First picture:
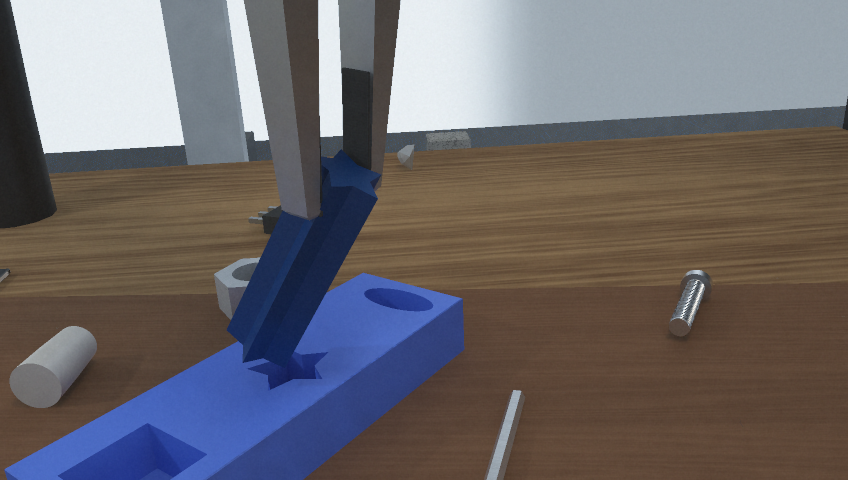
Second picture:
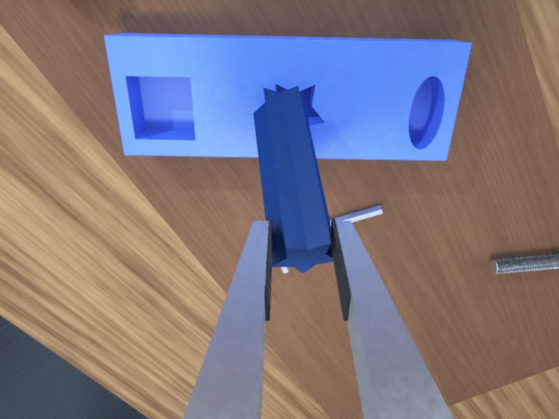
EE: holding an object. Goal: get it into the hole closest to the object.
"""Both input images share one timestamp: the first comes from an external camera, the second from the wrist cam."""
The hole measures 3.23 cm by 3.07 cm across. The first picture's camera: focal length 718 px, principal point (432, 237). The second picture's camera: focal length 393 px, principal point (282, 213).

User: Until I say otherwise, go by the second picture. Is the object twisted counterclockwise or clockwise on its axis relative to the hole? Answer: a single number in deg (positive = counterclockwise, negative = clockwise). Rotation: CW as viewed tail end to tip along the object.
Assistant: 1
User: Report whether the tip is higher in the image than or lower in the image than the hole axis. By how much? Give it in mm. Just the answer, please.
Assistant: 6.0 mm higher
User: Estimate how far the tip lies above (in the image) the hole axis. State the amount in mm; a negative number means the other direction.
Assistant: 6.0
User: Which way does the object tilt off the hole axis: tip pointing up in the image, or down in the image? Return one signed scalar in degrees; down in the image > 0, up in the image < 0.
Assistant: -31
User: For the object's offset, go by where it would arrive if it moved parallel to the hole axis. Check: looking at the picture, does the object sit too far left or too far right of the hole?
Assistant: Too far left
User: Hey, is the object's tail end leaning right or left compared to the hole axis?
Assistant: right
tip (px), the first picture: (261, 343)
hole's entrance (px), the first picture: (290, 366)
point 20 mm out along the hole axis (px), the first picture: (284, 320)
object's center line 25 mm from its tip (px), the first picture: (285, 296)
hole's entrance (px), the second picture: (294, 111)
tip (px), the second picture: (280, 104)
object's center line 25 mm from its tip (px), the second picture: (286, 144)
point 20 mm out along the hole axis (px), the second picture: (295, 121)
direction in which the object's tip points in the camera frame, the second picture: [-0.12, -0.85, 0.52]
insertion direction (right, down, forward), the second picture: [0.00, -0.45, 0.89]
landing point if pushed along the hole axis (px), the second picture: (280, 99)
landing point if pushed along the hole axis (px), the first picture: (265, 371)
